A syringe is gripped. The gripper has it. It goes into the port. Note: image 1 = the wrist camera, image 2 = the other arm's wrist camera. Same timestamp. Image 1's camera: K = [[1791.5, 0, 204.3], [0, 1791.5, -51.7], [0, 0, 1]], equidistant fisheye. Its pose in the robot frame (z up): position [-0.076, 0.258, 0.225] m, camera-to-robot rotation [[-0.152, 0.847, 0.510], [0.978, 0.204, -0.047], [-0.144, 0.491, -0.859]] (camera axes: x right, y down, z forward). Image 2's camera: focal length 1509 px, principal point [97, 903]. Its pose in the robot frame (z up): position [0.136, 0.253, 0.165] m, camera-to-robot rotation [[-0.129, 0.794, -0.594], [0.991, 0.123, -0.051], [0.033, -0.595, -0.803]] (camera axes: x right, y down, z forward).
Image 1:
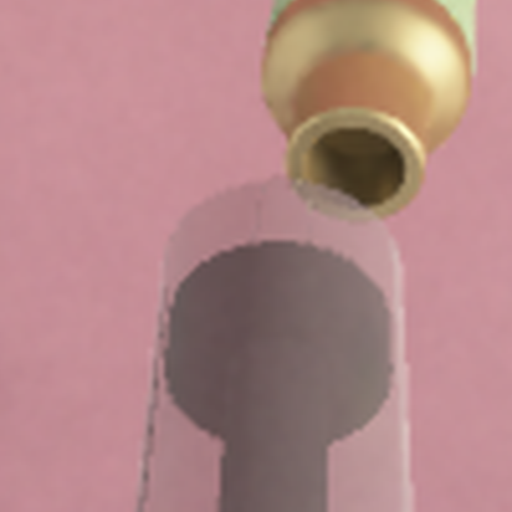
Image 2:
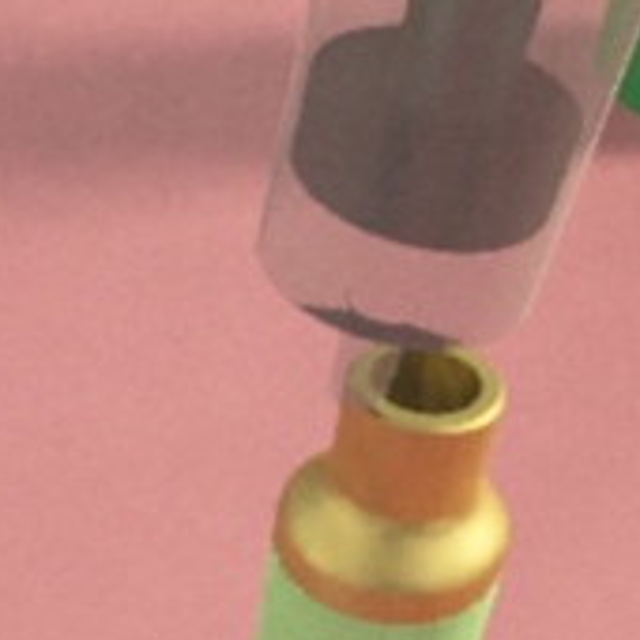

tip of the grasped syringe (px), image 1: [283, 194]
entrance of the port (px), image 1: [354, 168]
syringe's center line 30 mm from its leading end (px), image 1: [276, 422]
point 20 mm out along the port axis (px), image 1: [336, 309]
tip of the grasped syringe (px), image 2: [355, 394]
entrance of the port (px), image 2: [425, 380]
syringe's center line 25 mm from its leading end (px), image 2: [450, 81]
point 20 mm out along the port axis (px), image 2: [482, 140]
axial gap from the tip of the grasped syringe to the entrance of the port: 0.0008 m
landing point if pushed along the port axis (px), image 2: [353, 402]
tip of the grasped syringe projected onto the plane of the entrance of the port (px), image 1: [284, 189]
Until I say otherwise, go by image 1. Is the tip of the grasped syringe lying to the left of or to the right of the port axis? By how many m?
left, 0.0062 m
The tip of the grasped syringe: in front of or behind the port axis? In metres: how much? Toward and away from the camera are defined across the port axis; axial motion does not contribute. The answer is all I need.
behind, 0.0037 m
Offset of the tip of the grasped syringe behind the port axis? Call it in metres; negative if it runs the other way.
0.0037
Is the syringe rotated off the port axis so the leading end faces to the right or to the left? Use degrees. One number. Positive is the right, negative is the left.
-5
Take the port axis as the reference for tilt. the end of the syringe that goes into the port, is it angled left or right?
left
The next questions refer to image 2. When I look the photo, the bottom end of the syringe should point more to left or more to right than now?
right
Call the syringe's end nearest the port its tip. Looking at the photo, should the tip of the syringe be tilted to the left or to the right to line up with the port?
To the right.
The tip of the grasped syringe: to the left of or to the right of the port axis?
left
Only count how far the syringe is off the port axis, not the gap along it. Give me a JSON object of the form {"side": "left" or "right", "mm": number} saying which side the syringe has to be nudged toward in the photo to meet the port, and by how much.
{"side": "right", "mm": 5.4}
